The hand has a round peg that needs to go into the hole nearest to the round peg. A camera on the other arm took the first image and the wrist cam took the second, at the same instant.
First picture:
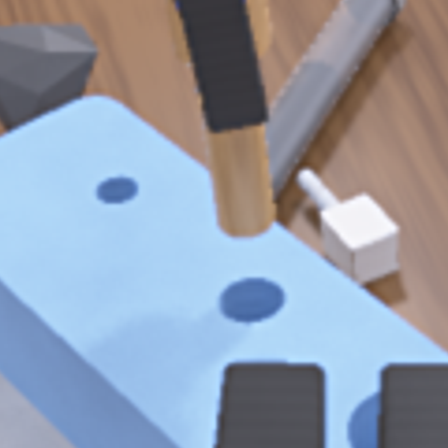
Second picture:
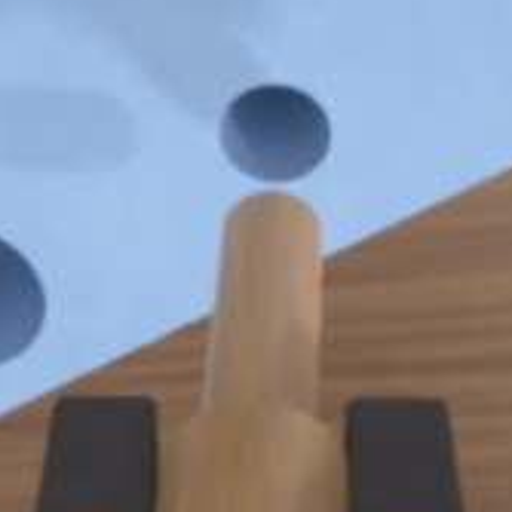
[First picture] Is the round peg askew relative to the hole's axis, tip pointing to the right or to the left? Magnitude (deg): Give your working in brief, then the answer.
Tip at [245, 220]
20 mm back along its center line: [234, 136]
If it were straight, that would be at [234, 136]
The difference has a component of 0.2 px to the right
At about 5.5 px/mm, that's 0.2 / 5.5 = 0.0 mm
Its tail end leans asin(0.0 / 20) = 0° that way
Answer: 0°
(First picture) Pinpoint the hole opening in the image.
[251, 299]
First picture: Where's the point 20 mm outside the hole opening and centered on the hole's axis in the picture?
[240, 223]
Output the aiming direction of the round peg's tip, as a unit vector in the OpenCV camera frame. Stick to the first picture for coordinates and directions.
[0.05, 0.72, 0.69]
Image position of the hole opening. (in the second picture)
[275, 134]
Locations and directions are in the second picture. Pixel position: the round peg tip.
[272, 233]
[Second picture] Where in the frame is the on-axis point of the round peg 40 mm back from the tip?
[255, 468]
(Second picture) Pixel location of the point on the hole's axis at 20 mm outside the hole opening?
[268, 224]
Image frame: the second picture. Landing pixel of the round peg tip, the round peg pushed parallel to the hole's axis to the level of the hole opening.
[278, 142]
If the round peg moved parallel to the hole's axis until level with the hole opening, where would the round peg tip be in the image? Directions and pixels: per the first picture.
[256, 297]
